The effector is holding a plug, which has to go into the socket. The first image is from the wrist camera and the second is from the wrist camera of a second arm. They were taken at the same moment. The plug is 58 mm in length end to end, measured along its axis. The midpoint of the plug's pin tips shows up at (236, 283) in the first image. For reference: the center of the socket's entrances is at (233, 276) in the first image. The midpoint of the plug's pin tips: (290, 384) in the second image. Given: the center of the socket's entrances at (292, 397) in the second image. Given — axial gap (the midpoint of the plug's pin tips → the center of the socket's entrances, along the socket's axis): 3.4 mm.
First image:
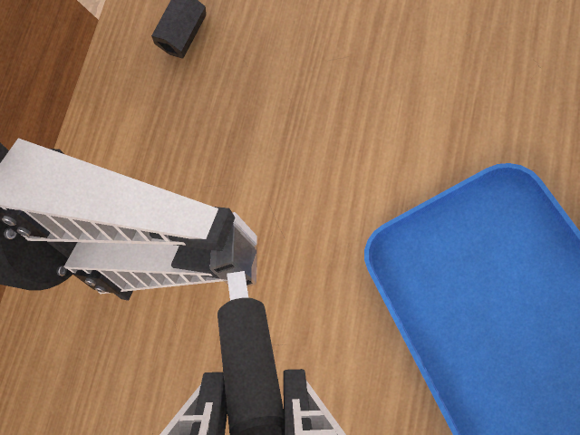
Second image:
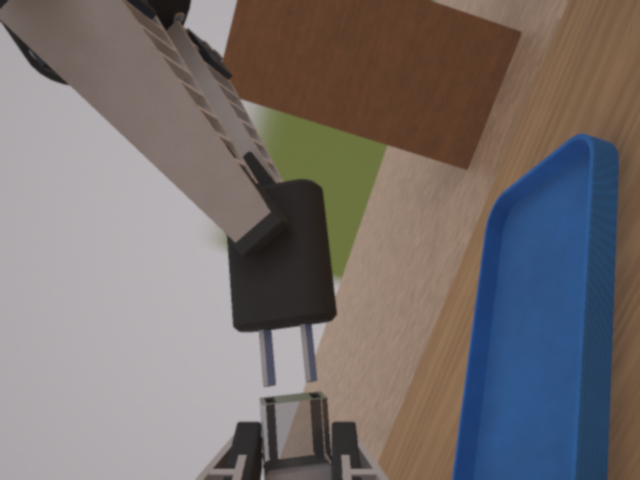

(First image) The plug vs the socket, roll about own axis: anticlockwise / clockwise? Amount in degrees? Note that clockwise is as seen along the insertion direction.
27 deg clockwise

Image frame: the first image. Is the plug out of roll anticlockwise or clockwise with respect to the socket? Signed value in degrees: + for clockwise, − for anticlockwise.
27

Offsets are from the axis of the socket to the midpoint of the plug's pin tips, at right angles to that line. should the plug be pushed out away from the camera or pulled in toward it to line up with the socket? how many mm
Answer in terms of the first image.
pushed out away from the camera, 1 mm

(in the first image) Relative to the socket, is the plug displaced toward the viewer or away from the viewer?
Toward the viewer

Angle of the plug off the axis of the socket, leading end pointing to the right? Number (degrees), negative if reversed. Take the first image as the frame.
-8

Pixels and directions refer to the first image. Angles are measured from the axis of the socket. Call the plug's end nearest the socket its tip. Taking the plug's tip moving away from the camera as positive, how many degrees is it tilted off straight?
6°
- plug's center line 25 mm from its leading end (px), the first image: (245, 343)
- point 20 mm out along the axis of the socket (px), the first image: (231, 325)
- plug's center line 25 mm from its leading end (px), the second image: (282, 296)
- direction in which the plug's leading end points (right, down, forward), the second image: [0.11, 0.97, -0.24]
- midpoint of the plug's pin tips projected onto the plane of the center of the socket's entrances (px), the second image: (291, 396)
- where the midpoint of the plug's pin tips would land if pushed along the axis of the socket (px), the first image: (237, 275)

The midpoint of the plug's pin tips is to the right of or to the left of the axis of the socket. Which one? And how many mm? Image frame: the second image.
0 mm

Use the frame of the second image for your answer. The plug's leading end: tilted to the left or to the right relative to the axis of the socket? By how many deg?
2 deg right

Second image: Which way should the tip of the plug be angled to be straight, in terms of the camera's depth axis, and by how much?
Away from the camera, 10°

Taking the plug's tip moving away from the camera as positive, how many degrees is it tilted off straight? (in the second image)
-10°
